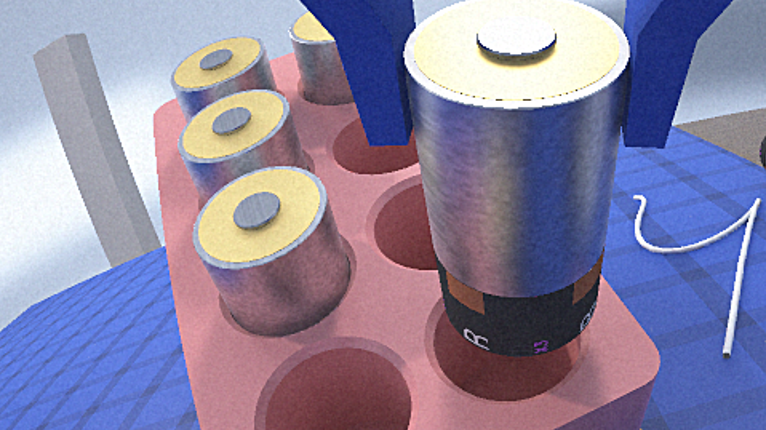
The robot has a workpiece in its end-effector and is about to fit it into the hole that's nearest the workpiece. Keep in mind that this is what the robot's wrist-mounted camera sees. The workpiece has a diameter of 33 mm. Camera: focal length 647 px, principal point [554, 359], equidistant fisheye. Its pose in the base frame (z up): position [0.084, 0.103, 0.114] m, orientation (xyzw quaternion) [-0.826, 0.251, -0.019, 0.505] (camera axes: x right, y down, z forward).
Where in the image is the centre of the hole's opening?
[506, 331]
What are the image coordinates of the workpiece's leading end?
[520, 291]
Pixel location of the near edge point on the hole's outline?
[509, 396]
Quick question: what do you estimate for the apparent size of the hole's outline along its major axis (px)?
149 px
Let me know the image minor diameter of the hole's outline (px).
121 px
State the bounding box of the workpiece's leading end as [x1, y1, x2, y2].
[443, 234, 596, 357]
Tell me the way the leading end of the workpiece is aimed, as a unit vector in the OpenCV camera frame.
[-0.03, 0.51, 0.86]
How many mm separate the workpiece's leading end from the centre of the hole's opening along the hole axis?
10.4 mm
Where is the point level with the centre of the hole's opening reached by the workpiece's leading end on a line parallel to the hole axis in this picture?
[520, 320]
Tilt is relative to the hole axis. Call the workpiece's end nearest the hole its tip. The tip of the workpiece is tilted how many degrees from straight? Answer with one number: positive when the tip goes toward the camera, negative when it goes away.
-2°
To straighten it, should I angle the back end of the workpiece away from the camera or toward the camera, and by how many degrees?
Away from the camera, 2 degrees
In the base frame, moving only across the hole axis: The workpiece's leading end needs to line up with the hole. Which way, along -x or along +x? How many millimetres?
-x, 4.2 mm
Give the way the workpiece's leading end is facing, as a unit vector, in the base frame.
[0.01, 0.53, -0.85]
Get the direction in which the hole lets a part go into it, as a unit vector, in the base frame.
[0.00, 0.51, -0.86]
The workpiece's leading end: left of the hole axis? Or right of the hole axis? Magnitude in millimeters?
Right, 3.3 mm
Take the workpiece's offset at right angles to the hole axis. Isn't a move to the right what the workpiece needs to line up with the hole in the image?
No
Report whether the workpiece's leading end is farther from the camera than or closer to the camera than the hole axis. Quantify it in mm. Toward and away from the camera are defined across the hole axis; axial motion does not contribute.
Farther, 3.0 mm
